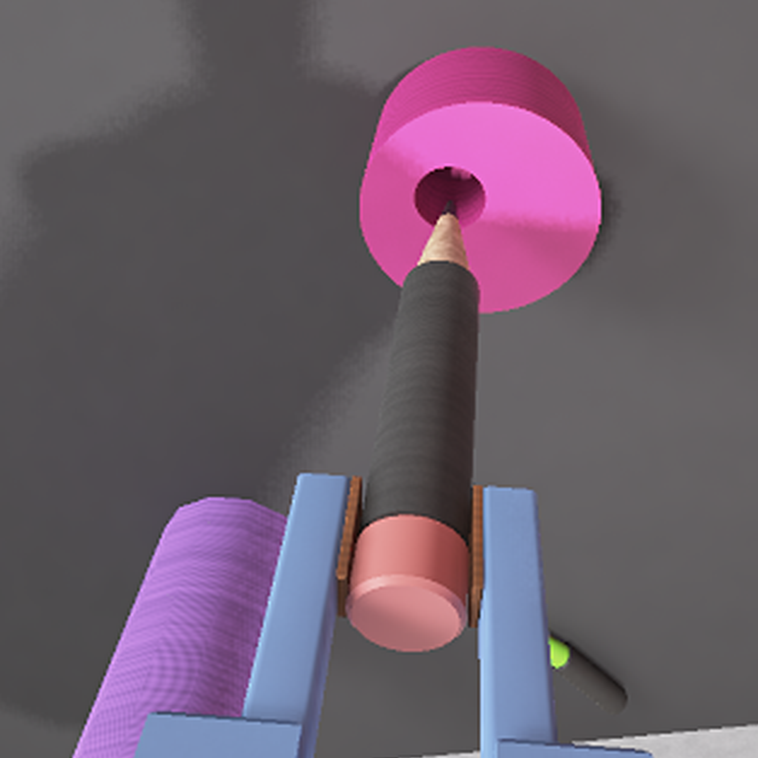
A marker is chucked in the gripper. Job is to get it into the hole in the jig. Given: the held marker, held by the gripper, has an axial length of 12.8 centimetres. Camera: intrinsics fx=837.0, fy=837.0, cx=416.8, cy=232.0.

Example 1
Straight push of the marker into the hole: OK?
Not yet. Move the marker 3.3 mm to the far side. Then push it straight in.
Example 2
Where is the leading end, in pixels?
(450, 203)
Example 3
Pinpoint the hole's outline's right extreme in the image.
(485, 201)
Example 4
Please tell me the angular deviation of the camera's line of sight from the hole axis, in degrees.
29
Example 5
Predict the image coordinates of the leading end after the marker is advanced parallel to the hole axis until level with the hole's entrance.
(451, 189)
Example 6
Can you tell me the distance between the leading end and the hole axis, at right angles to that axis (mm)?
3.3
